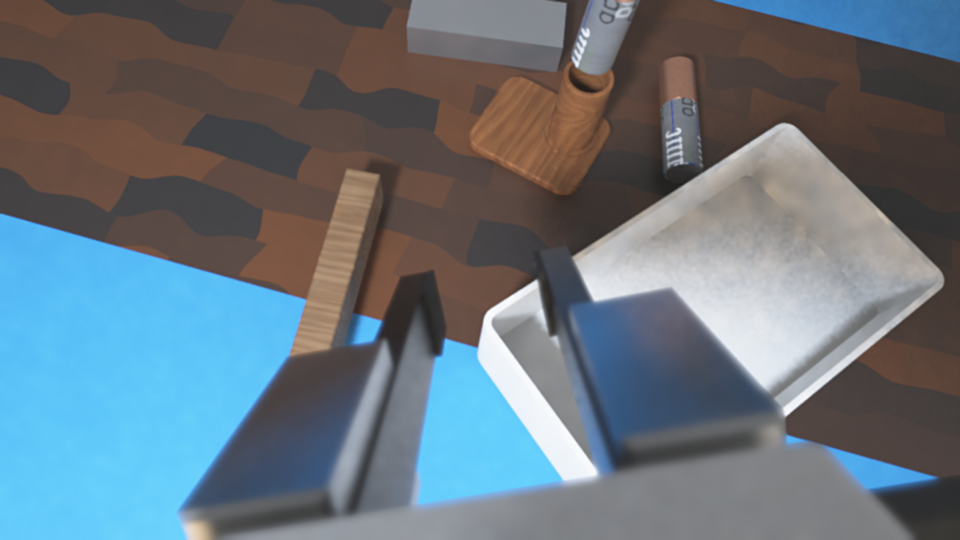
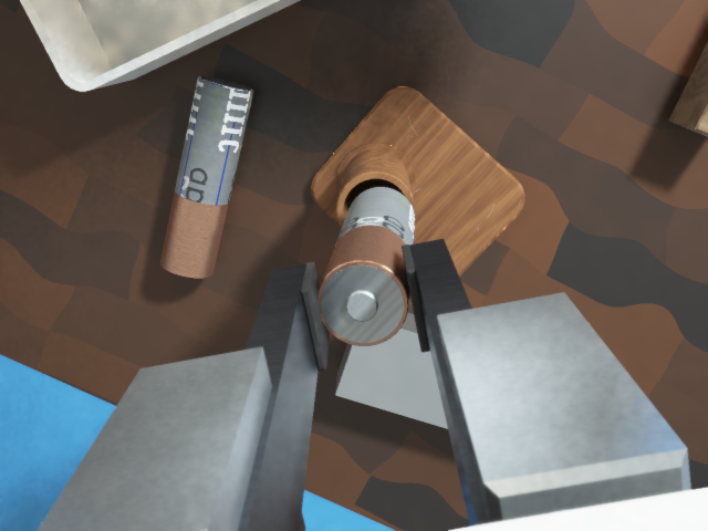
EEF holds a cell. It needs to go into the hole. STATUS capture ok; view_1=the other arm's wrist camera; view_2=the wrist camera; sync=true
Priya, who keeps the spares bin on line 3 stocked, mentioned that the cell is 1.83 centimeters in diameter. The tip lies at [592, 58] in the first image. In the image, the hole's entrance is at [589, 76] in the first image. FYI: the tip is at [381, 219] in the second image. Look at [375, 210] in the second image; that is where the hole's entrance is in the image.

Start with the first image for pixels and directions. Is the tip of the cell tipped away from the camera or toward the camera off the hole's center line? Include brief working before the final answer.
If it were straight, the cell would be seen about 43° from end-on
It's seen about 46° from end-on
Its back end leans 46 - 43 = 3° away from the camera, so its tip points toward the camera
So: Toward
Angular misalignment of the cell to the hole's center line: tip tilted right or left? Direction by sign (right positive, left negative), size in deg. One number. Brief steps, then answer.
Tip at [592, 58]
30 mm back along its center line: [613, 3]
If it were straight, that would be at [608, 5]
The difference has a component of 3.3 px right
At about 2.6 px/mm, that's 3.3 / 2.6 = 1.3 mm
Its back end leans asin(1.3 / 30) = 2° that way, so its tip points left
So: -2
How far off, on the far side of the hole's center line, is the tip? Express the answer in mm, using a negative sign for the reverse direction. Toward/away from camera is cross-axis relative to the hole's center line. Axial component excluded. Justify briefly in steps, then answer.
The first image: tip at [592, 58], hole at [589, 76]
The second image: tip at [381, 219], hole at [375, 210]
Let g be the gap along the axis, d the offset away from the first image's camera, and s the offset to the right in the first image
s ≈ -1.1 mm
In the first image it looks 7.1 mm out along the axis: 0.66 g + 0.75 d = 7.1
In the second image it looks 2.3 mm out along the axis: 0.22 g + 0.85 d - 0.48 s = 2.3
Solving: g = 11.9 mm, d = -1.0 mm
So: -1.0
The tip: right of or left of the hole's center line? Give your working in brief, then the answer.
Tip at [592, 58], hole at [589, 76]
Gap along the axis ≈ 11.8 mm
Pushed straight in, it lands at [586, 77]
Its miss has a component of 2.5 px left
Scale that way ≈ 2.26 px/mm
Offset = 2.5 / 2.26 = 1.1 mm
So: Left
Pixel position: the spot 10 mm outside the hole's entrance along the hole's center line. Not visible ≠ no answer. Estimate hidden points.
[594, 60]
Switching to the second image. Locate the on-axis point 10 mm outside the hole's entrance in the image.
[375, 219]
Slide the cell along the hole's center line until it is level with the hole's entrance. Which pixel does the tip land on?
[380, 209]
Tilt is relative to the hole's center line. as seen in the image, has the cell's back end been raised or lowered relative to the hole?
it's been lowered.
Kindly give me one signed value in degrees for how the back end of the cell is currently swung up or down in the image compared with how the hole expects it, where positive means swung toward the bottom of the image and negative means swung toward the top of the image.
+2°
